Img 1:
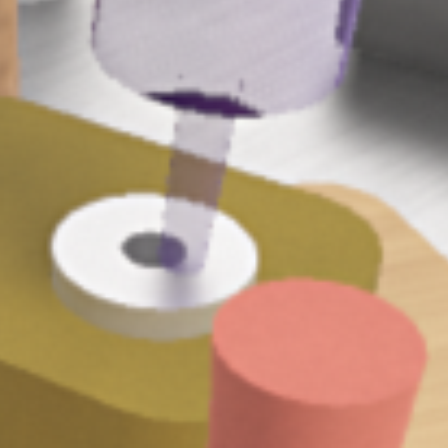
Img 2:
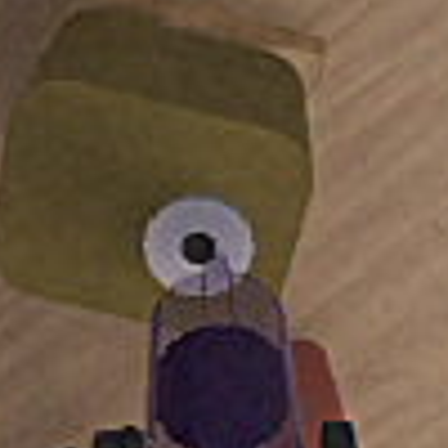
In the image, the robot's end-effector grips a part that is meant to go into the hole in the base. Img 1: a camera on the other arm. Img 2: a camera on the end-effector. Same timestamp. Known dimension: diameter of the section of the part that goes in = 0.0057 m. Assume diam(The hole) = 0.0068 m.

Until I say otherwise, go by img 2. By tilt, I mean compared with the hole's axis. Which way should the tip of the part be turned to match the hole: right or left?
Right

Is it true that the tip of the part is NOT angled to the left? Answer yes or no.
no

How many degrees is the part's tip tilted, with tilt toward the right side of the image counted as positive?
-3°

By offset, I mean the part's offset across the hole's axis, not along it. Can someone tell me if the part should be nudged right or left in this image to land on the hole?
It should be nudged left.

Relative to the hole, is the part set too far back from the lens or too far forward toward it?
Too far back from the lens, 2 mm.

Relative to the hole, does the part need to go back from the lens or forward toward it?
Forward toward the lens, 2 mm.

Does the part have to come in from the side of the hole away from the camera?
Yes
